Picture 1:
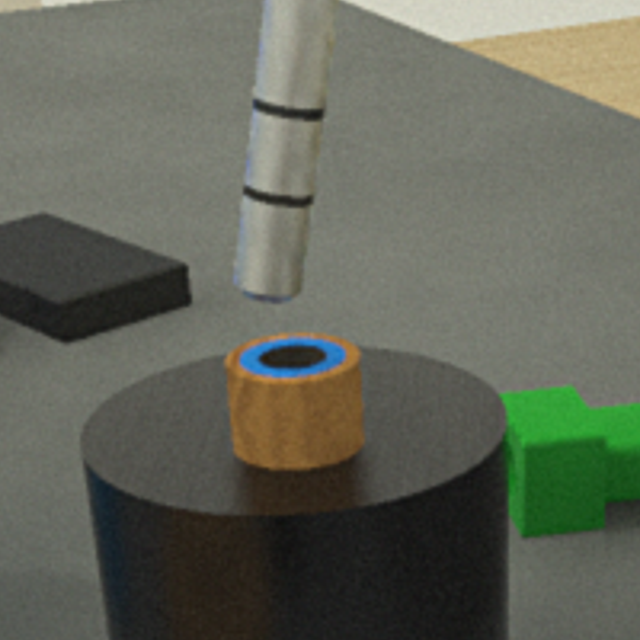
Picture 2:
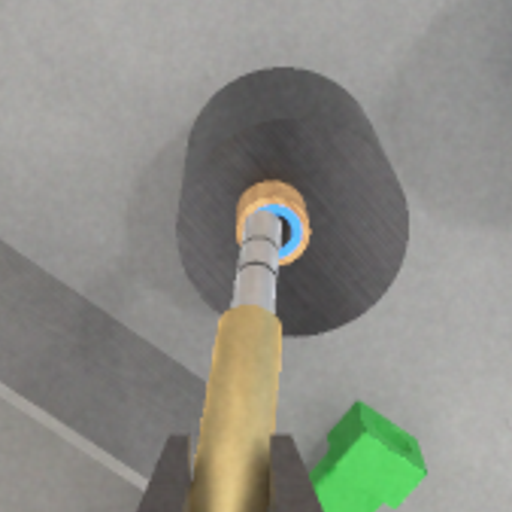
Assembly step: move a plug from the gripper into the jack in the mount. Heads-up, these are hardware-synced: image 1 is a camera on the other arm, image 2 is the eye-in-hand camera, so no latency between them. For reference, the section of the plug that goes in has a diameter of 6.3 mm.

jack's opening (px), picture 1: (292, 357)
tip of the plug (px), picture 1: (266, 296)
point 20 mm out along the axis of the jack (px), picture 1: (277, 148)
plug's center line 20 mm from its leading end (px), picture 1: (293, 71)
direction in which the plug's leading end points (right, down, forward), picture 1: [-0.15, 0.87, 0.47]
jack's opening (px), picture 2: (273, 232)
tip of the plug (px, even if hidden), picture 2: (263, 223)
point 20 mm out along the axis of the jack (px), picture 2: (278, 277)
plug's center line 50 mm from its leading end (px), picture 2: (238, 427)
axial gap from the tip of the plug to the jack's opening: 7.9 mm
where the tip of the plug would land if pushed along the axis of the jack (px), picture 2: (261, 207)
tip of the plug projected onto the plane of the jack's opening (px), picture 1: (273, 376)
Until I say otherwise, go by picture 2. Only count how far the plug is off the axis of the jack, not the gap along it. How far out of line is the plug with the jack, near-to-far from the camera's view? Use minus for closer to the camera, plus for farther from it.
-4.8 mm
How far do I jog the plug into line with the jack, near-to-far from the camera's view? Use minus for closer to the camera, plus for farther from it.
+4.8 mm
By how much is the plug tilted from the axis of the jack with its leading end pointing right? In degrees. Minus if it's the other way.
+6
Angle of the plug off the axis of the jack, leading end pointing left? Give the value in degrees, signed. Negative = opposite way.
-6
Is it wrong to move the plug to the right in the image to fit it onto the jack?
No
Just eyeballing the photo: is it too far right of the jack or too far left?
It's too far left.
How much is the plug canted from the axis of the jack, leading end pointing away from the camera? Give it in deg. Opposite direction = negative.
-10
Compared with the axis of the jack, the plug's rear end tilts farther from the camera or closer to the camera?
farther
